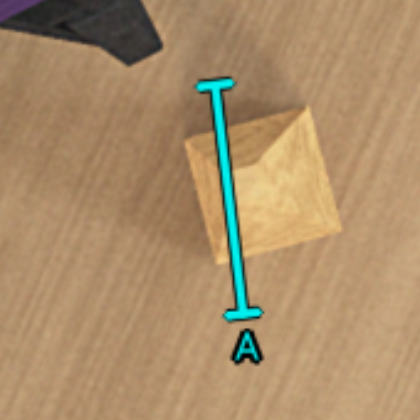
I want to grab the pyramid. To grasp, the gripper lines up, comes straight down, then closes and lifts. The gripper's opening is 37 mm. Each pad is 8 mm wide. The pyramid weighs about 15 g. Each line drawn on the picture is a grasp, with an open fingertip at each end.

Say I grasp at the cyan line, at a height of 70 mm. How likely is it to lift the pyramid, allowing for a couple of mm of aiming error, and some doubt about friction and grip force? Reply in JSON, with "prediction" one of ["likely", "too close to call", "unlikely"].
{"prediction": "unlikely"}
